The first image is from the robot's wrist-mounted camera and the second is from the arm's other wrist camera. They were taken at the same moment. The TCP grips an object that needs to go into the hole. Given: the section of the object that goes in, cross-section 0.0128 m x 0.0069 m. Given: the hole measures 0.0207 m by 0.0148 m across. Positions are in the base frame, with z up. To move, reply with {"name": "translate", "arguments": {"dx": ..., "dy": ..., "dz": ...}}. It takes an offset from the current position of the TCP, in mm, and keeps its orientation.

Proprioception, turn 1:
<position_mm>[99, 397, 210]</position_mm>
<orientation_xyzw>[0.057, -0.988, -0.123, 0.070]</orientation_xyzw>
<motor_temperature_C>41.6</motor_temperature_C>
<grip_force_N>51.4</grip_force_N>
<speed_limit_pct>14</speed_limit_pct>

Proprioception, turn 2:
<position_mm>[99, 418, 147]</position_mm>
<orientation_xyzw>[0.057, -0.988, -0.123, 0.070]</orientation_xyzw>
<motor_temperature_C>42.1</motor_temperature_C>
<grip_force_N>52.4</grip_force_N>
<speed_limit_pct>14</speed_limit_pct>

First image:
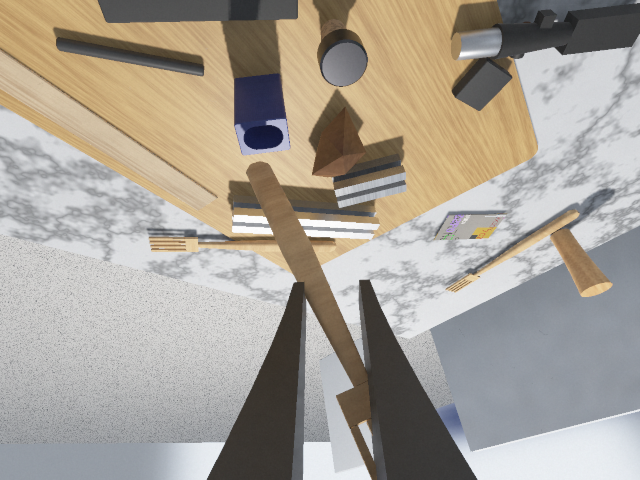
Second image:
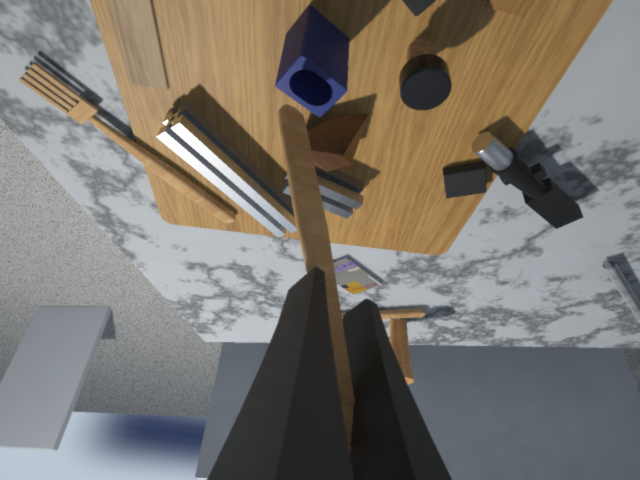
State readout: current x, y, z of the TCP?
[99, 418, 147]
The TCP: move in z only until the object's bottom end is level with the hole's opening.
{"name": "translate", "arguments": {"dx": 0, "dy": 0, "dz": -13}}
